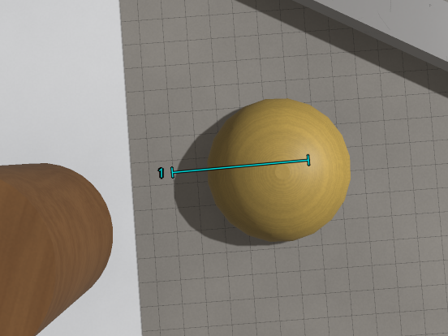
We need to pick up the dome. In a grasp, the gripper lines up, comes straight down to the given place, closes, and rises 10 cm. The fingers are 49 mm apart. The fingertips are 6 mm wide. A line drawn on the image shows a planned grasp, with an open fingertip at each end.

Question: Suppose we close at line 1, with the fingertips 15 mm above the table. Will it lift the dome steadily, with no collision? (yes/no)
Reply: no
